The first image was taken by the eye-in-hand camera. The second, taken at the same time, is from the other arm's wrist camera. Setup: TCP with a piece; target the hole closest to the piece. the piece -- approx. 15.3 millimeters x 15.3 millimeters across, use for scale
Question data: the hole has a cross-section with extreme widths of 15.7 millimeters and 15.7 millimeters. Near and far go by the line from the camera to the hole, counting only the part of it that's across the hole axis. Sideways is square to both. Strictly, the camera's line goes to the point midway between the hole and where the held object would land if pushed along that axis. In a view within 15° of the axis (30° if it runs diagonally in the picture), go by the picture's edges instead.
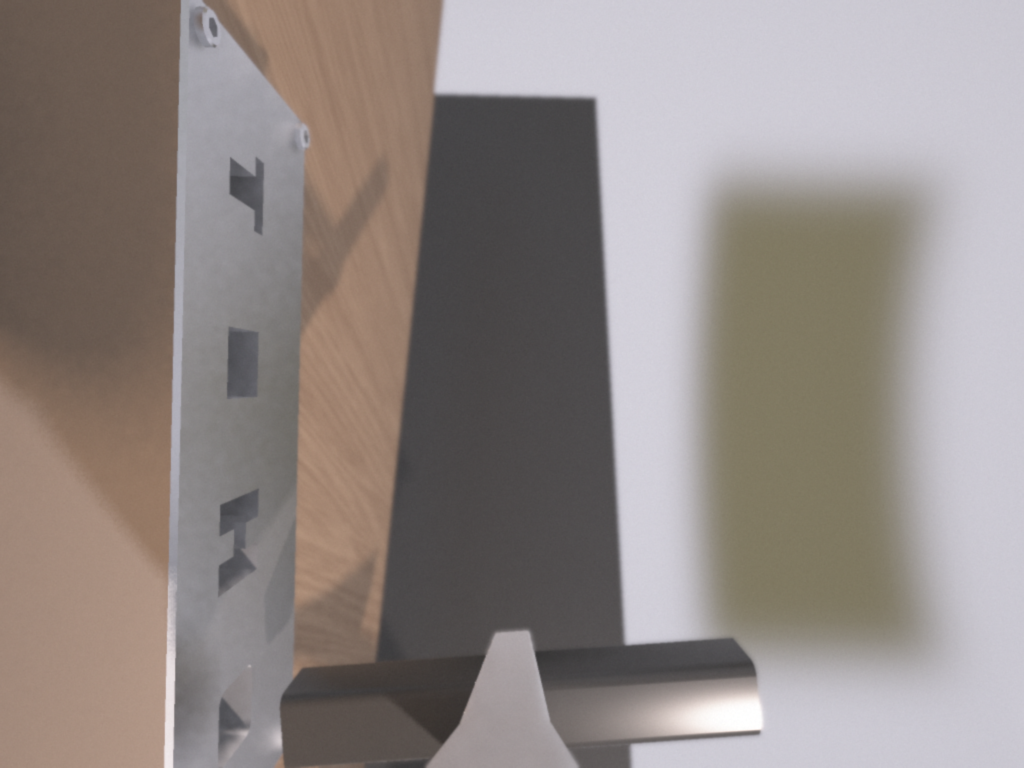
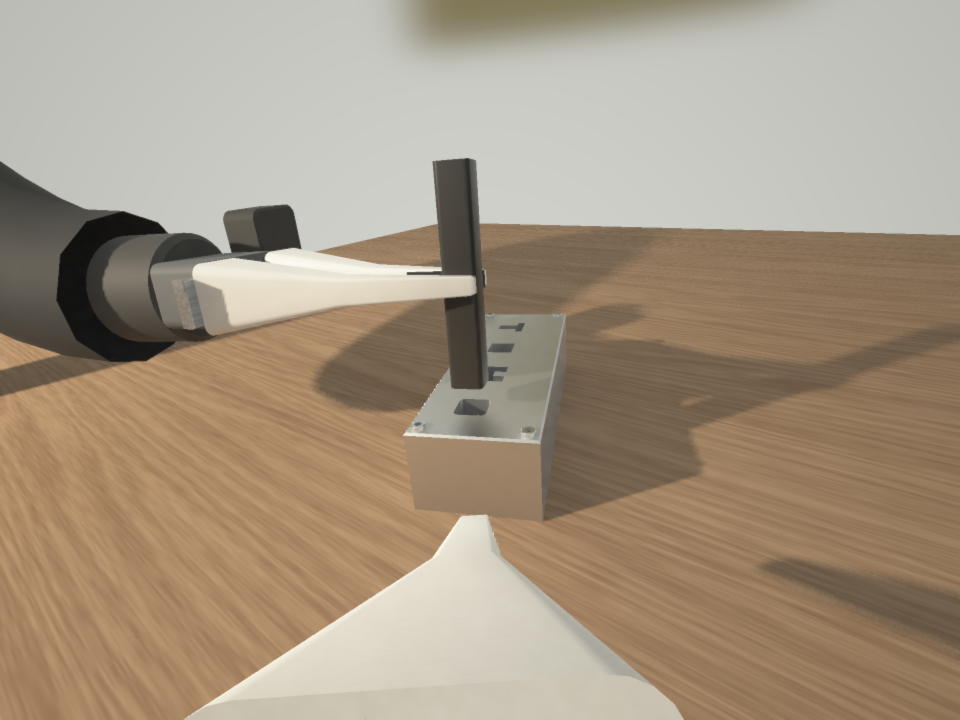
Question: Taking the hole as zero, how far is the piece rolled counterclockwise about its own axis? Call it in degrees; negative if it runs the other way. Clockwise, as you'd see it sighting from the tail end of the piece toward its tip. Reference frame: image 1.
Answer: 0.0

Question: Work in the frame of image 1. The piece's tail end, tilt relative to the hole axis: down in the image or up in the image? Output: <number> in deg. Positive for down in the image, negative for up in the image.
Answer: -4.5

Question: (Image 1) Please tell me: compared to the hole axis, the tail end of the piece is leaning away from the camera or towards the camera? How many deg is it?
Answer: 2.8° towards

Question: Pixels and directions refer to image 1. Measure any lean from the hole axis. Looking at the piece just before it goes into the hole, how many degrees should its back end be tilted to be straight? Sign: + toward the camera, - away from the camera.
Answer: -2.8°

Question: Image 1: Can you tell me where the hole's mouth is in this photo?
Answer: (236, 714)

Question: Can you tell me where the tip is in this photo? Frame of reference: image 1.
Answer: (295, 715)

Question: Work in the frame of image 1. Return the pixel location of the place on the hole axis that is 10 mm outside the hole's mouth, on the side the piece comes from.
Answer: (282, 715)

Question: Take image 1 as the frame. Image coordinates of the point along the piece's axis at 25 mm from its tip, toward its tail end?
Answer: (411, 707)

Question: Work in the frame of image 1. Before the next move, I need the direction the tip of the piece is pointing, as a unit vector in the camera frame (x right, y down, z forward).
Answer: [-1.00, 0.07, 0.00]

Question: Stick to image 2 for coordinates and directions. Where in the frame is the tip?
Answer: (470, 383)

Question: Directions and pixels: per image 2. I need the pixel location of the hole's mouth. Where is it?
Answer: (472, 407)

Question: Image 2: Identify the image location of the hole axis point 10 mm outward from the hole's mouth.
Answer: (470, 388)

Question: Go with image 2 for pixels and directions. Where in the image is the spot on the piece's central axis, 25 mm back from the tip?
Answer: (466, 331)

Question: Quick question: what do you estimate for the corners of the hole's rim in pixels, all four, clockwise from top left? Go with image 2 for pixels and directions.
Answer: (460, 398), (491, 399), (484, 416), (452, 414)

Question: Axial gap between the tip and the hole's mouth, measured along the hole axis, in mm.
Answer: 12.7 mm

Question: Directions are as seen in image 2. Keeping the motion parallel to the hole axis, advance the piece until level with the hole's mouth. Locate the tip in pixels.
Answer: (472, 406)

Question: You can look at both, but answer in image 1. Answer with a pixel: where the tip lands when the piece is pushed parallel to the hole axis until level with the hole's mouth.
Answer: (235, 714)

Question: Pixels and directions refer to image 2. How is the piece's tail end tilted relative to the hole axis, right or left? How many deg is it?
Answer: 1.3° right
